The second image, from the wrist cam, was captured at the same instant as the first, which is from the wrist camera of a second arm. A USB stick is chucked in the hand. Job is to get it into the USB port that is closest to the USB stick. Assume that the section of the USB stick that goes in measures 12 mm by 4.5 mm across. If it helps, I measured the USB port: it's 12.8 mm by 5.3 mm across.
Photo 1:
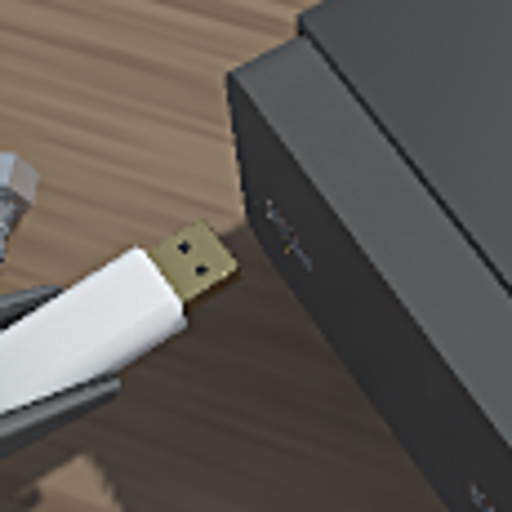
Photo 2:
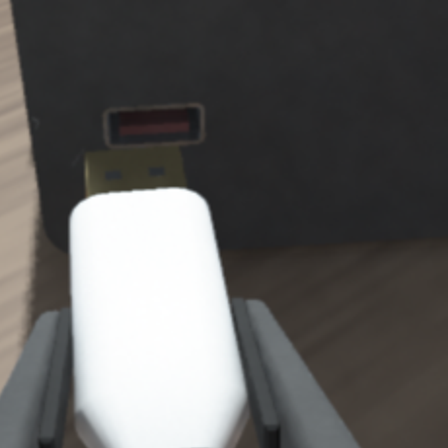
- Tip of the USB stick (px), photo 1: [222, 247]
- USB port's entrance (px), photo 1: [287, 234]
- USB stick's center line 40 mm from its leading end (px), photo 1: [23, 374]
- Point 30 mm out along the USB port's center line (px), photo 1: [135, 319]
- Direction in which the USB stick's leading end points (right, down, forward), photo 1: [0.80, -0.53, 0.28]
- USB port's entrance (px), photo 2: [154, 126]
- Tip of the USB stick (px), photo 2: [132, 162]
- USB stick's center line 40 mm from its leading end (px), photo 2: [160, 400]
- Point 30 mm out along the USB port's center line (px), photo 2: [165, 262]
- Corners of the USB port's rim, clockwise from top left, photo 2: [106, 111], [200, 106], [200, 140], [109, 145]
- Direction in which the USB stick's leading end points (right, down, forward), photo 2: [-0.08, -0.66, 0.75]
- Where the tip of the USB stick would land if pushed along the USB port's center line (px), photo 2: [131, 118]
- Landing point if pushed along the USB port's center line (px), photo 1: [277, 217]
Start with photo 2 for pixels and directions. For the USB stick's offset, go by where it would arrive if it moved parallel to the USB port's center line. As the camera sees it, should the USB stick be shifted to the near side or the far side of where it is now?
the far side
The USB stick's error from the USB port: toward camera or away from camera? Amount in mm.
Toward camera, 1.4 mm.
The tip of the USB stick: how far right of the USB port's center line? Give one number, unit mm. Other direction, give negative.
-3.1
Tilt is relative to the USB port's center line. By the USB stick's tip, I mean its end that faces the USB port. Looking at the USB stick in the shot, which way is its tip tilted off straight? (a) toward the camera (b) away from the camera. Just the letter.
a
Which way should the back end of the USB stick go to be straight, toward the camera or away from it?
Toward the camera, by 2°.
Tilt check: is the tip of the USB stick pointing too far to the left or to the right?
left
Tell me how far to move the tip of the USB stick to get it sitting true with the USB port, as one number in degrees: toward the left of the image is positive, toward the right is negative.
-2°
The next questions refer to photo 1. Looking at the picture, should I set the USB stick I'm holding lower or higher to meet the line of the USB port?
lower
